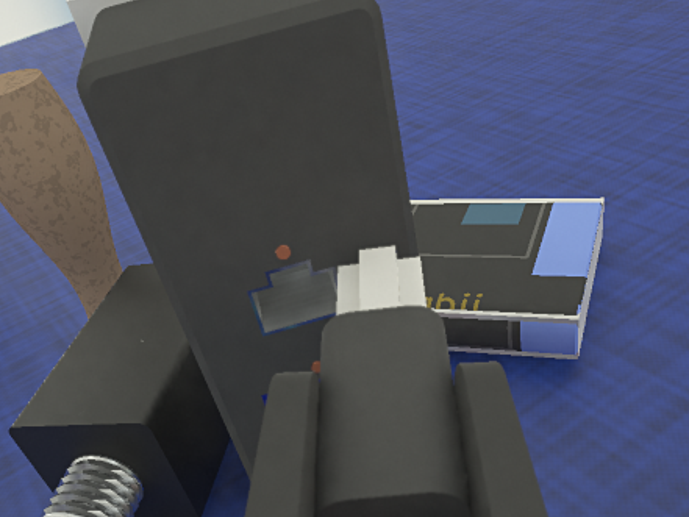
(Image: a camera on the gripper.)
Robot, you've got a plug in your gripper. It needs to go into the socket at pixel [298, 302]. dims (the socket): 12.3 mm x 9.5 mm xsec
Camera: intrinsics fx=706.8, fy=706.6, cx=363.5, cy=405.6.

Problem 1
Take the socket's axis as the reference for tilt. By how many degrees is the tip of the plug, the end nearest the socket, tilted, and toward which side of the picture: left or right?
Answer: 13° to the right
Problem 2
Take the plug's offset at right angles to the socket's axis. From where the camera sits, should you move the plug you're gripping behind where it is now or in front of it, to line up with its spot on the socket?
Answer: Behind
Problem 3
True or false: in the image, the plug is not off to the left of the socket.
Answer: True
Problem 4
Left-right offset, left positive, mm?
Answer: -12.5 mm
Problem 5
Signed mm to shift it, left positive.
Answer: 12.5 mm
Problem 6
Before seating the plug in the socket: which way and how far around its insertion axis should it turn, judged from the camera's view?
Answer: counterclockwise 3°
